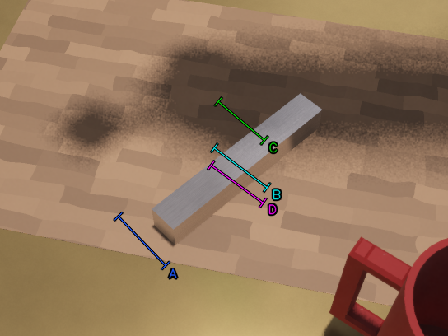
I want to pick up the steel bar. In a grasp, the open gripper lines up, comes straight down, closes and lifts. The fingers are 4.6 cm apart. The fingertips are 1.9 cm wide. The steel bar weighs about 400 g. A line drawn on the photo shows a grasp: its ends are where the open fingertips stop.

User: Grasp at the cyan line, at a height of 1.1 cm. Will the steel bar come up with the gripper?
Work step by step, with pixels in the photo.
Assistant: Open fingertips: (214, 148) and (267, 187)
Way in: clear.
The fingers overlap it by 0.9 cm from their tips.
Width at the pads: 2.0 cm
Once gripped, the pads press on it head-on.
Weight: about 400 g
Center of mass: (240, 165), 0.2 cm horizontally from the middle of where it's gripped
The pads can hold that.
Answer: Yes.
